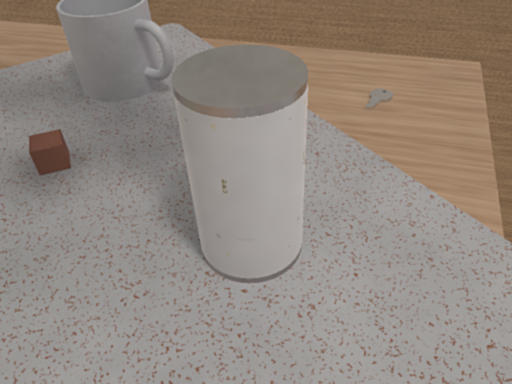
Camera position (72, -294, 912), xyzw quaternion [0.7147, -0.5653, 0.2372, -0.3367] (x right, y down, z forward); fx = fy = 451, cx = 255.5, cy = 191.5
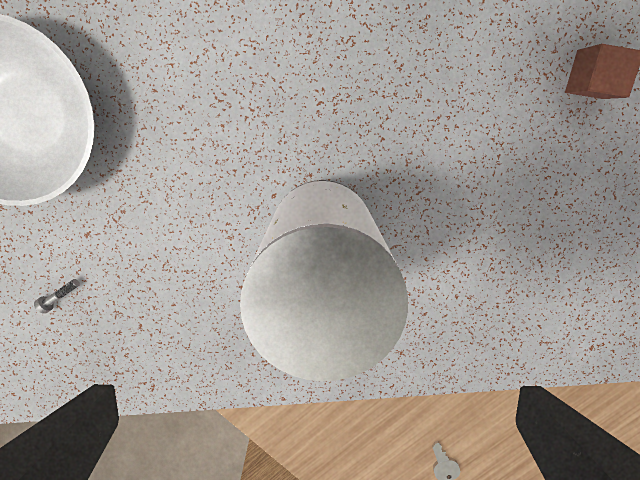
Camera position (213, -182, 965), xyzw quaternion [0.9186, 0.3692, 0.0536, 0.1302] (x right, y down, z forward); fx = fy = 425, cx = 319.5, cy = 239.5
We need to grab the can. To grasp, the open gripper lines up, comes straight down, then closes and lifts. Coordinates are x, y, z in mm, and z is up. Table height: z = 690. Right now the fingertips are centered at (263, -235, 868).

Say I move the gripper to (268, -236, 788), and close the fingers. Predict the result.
It's held firmly, and lifts cleanly.
